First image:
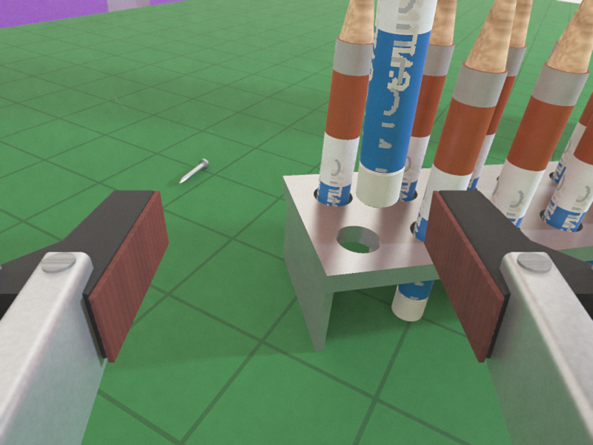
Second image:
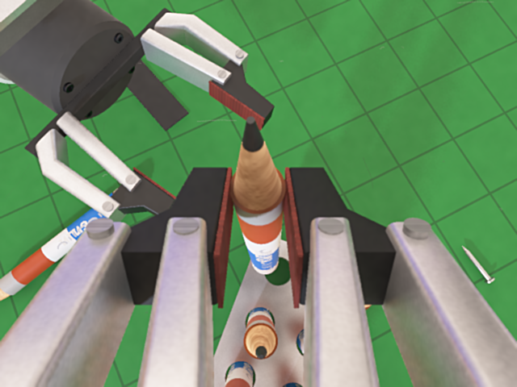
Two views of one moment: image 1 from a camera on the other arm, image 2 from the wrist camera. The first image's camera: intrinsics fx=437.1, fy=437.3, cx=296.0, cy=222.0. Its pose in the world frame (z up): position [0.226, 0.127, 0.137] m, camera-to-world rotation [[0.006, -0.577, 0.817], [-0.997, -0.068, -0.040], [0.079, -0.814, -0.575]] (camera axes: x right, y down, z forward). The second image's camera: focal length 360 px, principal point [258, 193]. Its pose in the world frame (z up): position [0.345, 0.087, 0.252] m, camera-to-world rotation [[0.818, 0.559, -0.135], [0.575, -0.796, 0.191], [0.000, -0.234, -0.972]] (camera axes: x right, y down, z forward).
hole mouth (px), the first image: [358, 239]
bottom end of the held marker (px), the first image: [376, 196]
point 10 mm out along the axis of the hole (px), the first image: [363, 216]
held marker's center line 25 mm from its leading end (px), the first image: [387, 124]
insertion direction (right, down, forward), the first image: [-0.08, 0.81, 0.58]
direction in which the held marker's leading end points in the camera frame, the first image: [0.00, 0.76, 0.65]
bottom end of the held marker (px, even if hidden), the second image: [265, 261]
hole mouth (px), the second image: [278, 271]
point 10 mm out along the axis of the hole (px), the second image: [279, 270]
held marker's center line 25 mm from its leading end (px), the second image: [264, 251]
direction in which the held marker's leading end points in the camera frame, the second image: [0.03, 0.34, 0.94]
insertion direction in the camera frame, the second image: [0.00, 0.23, 0.97]
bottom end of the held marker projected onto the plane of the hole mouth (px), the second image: [264, 263]
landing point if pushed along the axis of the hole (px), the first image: [364, 255]
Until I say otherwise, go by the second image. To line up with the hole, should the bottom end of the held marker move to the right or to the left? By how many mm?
8 mm right
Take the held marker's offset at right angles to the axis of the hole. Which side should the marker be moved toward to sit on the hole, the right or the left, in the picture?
right
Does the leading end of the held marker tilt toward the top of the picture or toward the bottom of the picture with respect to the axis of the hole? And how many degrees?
7° down
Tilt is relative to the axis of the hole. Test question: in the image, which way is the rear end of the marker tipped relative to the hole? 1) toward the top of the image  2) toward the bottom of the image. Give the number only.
1
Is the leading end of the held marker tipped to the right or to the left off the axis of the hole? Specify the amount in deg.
2° right
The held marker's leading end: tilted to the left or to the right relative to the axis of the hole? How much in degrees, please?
2° right
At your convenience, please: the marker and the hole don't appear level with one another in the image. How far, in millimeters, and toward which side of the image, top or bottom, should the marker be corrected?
Toward the bottom, 4 mm
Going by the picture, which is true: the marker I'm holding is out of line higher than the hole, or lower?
higher
